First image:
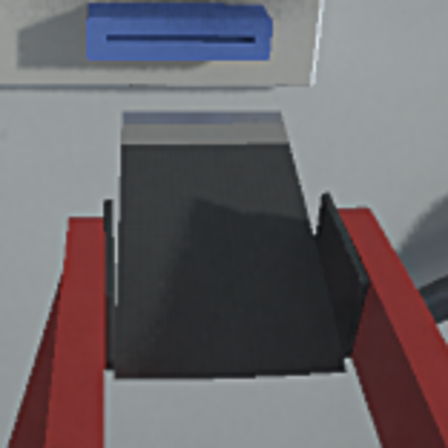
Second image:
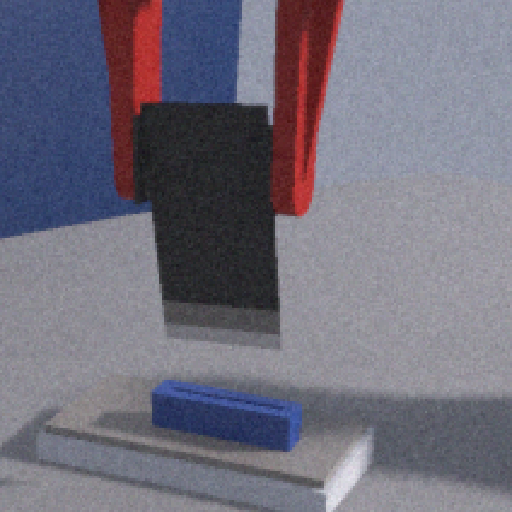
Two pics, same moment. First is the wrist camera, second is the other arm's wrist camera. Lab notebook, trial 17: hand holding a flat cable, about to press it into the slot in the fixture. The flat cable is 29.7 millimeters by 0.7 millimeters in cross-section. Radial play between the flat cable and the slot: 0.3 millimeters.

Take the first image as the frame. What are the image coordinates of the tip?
[201, 113]

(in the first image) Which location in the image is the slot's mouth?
[180, 39]

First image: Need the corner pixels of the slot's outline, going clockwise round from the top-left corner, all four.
[105, 36], [253, 37], [253, 43], [105, 42]

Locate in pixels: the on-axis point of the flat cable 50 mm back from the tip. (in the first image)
[226, 322]

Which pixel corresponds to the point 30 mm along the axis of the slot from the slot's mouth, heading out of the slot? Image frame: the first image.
[197, 106]

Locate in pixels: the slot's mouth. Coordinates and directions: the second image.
[225, 397]

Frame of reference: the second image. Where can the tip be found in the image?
[223, 342]

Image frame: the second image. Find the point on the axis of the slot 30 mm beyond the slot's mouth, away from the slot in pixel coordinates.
[226, 285]

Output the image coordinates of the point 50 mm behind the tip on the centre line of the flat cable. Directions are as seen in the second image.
[205, 143]

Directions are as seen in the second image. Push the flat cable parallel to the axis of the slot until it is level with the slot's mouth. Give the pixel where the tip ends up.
[223, 410]

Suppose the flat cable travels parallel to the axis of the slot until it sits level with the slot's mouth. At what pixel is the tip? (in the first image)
[191, 73]

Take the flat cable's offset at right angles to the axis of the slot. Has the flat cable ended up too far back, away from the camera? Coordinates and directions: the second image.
No

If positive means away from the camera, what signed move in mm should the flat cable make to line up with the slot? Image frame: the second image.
+7.8 mm

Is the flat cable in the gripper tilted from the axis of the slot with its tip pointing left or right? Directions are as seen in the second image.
Right

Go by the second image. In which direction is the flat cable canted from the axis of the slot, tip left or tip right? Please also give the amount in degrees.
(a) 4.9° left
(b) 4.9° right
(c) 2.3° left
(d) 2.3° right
b

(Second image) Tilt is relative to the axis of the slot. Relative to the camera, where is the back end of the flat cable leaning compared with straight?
Toward the camera

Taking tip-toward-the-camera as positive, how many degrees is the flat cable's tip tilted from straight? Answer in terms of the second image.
-5.6 degrees

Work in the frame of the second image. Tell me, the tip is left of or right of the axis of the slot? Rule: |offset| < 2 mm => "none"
none

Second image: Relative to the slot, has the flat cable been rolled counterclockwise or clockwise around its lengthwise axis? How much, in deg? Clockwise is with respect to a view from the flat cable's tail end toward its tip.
Counterclockwise, 1.7°

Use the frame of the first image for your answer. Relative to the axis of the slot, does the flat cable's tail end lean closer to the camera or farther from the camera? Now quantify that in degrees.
Farther, 6.1°

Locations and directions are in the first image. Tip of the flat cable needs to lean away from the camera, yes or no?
Yes
